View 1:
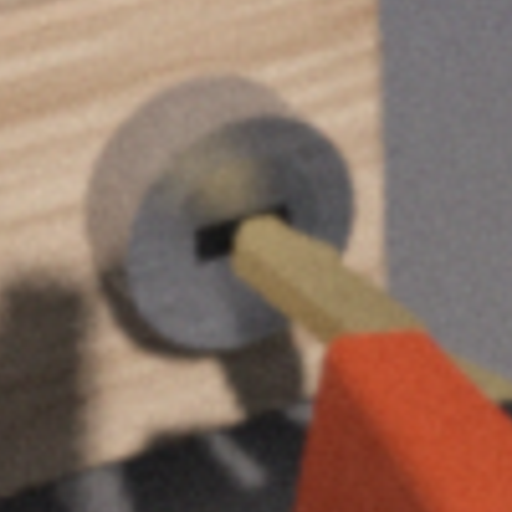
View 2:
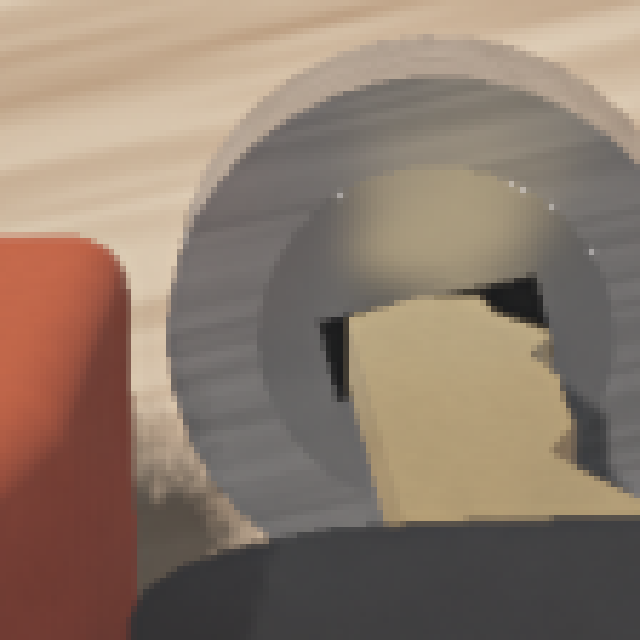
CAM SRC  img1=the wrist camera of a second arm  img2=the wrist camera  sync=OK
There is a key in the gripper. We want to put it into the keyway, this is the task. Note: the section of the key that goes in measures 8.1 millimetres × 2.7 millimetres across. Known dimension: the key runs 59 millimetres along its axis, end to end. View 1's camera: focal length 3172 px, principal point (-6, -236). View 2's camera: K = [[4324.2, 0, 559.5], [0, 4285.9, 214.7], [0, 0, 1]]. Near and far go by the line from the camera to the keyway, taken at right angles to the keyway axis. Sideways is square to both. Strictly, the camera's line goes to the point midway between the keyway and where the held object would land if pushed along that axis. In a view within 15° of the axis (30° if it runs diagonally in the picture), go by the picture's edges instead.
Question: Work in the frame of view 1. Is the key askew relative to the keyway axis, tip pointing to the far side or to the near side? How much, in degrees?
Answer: near side, 3°
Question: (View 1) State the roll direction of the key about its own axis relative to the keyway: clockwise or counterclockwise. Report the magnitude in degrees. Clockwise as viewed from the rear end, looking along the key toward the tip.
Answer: clockwise, 12°
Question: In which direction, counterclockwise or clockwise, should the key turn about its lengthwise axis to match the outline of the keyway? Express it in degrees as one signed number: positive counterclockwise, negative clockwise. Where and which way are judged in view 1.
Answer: 12
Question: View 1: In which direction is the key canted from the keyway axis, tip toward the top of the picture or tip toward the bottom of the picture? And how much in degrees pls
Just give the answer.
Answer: down, 4°
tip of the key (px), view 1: (256, 233)
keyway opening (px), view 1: (242, 233)
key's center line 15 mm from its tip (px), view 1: (358, 315)
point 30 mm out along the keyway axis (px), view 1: (428, 415)
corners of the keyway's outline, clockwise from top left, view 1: (194, 229), (289, 201), (290, 238), (195, 265)
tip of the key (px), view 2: (447, 330)
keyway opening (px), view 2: (436, 338)
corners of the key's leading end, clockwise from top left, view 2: (416, 297), (478, 296), (478, 362), (416, 364)
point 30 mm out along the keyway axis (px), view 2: (439, 570)
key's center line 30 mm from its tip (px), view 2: (526, 549)
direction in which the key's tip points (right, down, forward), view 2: [-0.11, -0.21, 0.97]
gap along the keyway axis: 1.3 mm
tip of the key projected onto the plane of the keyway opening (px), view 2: (447, 322)
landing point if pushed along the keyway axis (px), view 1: (248, 226)
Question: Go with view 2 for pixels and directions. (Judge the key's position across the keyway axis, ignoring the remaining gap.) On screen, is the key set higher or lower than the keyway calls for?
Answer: higher
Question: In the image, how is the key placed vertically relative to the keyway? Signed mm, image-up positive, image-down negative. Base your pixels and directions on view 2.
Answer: +0.7 mm
